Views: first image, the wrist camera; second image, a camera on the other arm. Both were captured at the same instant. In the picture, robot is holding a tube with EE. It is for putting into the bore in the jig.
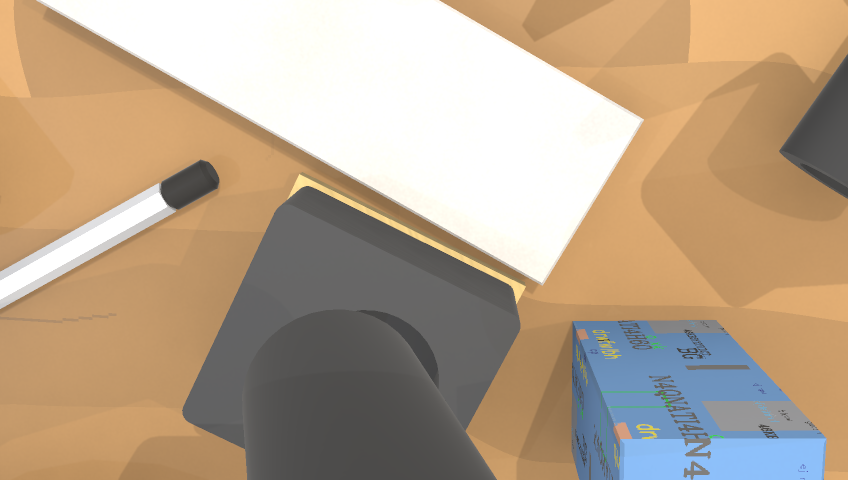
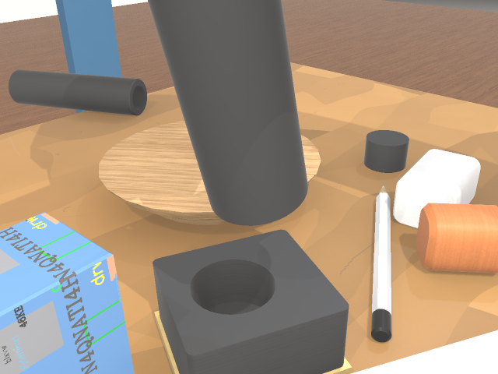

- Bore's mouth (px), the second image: (232, 284)
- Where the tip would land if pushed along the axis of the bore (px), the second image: (259, 297)
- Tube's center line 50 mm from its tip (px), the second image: (221, 27)
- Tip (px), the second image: (258, 191)
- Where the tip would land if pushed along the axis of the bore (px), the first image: (360, 326)
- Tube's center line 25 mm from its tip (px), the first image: (356, 461)
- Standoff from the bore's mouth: 39.9 mm
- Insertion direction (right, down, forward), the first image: [0.04, -0.20, 0.98]
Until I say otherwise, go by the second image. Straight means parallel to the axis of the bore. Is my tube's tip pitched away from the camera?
Yes.
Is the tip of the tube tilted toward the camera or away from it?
away
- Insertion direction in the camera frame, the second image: [0.02, 0.88, 0.47]
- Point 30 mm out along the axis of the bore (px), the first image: (350, 438)
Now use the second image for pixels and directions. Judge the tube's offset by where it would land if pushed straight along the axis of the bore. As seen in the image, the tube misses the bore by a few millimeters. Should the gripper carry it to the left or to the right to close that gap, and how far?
To the left, 8.9 mm
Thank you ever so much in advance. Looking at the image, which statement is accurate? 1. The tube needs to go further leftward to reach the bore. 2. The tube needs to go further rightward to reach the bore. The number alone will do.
1
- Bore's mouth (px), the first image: (367, 379)
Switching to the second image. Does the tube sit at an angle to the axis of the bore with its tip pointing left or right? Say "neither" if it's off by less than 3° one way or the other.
Right
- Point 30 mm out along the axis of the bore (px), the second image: (229, 209)
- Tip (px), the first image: (334, 397)
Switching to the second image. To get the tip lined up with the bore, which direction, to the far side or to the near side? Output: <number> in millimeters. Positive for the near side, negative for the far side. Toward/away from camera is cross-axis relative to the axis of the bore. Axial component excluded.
-6.9
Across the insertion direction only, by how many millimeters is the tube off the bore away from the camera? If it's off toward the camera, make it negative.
-6.9 mm
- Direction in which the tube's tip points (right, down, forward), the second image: [0.18, 0.77, 0.62]
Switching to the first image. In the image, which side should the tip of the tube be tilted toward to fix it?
Right
